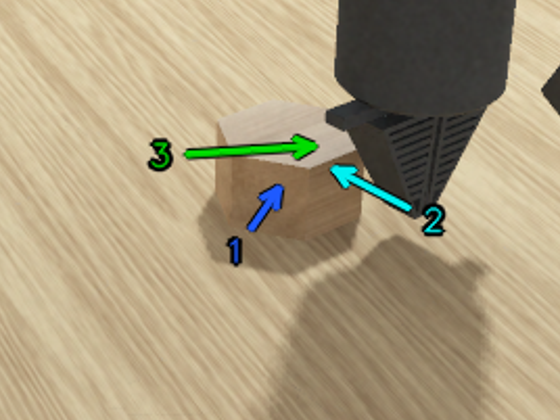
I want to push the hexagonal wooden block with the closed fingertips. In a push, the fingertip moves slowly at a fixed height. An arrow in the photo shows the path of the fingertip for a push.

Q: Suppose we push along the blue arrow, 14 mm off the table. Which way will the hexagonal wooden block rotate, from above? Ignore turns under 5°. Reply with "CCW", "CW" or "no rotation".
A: no rotation
